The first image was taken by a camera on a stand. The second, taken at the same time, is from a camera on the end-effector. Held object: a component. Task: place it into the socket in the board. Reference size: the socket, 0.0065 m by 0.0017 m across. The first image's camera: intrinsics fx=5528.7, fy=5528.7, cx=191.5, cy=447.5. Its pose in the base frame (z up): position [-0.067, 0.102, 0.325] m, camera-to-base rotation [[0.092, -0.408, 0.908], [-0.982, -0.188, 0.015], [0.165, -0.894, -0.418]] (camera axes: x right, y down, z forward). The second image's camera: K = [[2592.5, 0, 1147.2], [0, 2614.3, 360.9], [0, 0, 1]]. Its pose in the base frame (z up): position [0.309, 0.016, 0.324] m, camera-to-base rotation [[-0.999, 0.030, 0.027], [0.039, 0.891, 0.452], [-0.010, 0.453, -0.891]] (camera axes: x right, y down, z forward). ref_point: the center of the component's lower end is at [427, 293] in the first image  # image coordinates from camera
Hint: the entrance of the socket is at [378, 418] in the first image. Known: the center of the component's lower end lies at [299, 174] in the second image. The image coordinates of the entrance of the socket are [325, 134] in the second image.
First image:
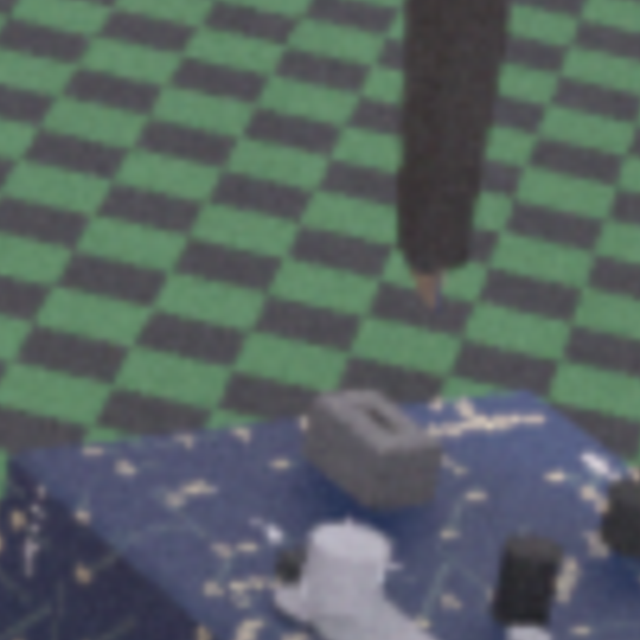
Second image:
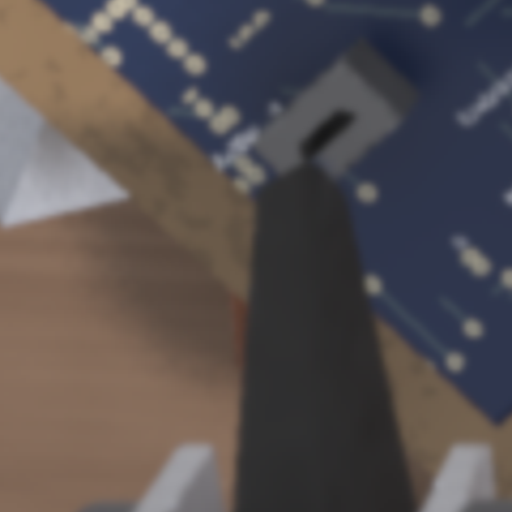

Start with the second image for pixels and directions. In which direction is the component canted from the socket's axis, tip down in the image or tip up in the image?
Up
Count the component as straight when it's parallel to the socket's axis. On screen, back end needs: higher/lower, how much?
Higher, 4°
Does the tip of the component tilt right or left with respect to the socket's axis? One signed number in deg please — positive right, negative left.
-18
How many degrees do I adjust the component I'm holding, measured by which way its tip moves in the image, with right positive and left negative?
18°
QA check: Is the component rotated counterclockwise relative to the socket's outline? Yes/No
No
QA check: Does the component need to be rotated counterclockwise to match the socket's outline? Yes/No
Yes
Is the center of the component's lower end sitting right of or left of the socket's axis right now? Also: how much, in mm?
Right, 2.3 mm
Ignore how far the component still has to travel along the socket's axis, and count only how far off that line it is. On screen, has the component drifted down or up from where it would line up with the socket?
Up
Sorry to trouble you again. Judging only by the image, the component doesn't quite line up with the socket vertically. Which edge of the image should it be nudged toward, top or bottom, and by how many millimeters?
Bottom, 2.1 mm
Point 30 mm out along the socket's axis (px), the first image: [440, 108]
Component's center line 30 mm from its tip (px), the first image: [456, 24]
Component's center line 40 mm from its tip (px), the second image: [320, 440]
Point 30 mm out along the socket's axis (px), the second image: [204, 290]
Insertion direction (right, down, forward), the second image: [0.01, -0.45, 0.89]
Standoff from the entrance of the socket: 13.6 mm
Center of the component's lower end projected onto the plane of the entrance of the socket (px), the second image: [349, 110]
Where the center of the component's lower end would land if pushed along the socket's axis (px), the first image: [398, 433]
